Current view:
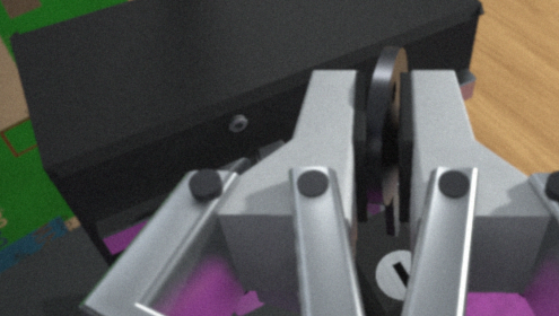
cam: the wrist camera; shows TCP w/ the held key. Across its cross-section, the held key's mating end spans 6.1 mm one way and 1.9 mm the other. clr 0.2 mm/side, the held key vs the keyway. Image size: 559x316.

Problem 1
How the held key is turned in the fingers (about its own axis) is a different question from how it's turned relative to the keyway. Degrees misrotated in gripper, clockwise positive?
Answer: +11°
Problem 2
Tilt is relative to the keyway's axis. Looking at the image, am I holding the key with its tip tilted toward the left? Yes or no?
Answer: No
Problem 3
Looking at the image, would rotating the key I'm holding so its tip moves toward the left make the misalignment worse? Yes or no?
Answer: No
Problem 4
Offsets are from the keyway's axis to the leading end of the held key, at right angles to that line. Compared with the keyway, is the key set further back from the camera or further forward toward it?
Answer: Further back
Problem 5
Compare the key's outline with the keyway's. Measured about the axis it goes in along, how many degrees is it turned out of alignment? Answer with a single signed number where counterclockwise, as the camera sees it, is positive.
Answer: -39 degrees
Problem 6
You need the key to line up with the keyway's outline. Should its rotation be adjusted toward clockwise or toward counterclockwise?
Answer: It should be adjusted toward counterclockwise.
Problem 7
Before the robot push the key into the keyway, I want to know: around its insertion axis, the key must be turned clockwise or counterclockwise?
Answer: Counterclockwise
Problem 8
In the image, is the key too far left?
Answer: Yes
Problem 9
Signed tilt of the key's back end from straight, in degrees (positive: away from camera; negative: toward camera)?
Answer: +5°
